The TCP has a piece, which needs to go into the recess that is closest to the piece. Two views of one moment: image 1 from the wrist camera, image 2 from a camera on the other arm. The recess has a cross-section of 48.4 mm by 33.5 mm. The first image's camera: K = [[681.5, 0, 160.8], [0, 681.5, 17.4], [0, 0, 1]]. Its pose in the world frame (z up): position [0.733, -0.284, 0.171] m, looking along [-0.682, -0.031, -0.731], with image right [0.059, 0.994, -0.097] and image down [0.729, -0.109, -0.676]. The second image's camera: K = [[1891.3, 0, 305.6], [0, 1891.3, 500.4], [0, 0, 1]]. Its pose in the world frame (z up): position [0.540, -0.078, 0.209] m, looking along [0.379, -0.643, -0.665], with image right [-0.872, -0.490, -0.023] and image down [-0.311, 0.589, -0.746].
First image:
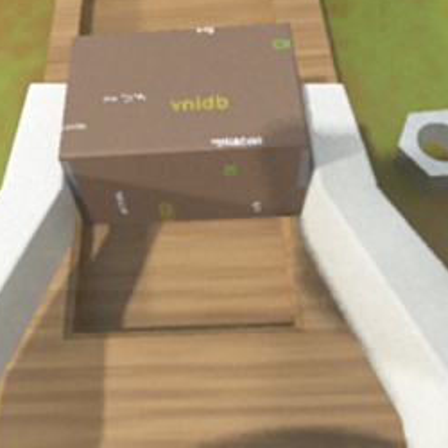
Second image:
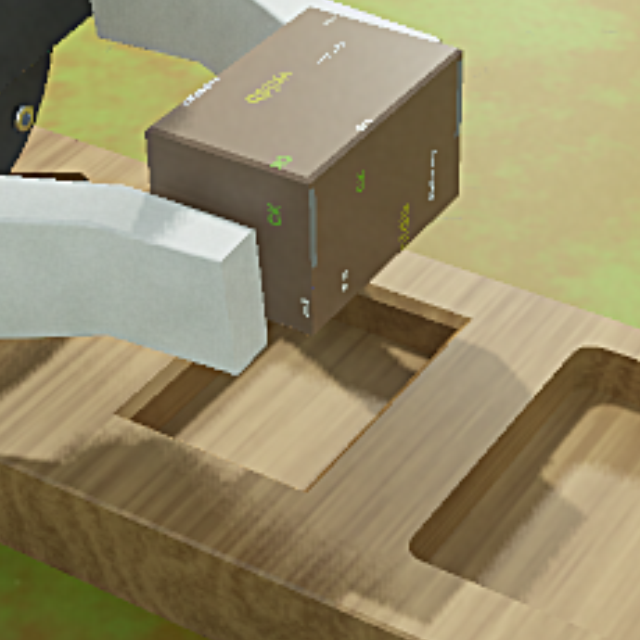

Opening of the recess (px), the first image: (180, 251)
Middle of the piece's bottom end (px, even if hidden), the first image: (190, 160)
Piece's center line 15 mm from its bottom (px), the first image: (185, 119)
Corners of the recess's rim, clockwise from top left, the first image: (82, 191), (277, 181), (296, 323), (70, 331)
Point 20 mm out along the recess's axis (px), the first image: (173, 211)
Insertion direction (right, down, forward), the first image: [0.10, 0.68, 0.73]
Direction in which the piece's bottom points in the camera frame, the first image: [0.10, 0.68, 0.73]
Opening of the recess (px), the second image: (297, 365)
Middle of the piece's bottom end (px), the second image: (312, 240)
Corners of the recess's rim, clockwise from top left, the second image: (127, 411), (292, 262), (458, 320), (303, 482)
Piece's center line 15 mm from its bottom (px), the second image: (310, 154)
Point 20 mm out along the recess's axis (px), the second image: (294, 263)
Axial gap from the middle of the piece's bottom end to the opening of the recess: 29.1 mm
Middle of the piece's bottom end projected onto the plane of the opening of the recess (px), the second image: (316, 391)
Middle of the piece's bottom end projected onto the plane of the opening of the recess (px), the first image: (198, 225)
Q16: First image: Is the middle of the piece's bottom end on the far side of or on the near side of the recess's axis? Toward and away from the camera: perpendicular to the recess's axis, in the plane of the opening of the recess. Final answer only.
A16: Far side
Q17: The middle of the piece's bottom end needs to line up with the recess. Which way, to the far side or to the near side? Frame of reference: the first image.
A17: Near side
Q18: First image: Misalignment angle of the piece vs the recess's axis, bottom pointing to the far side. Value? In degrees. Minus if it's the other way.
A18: 0
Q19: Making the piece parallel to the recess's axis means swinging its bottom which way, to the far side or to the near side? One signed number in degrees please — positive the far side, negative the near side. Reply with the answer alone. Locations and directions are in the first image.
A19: 0
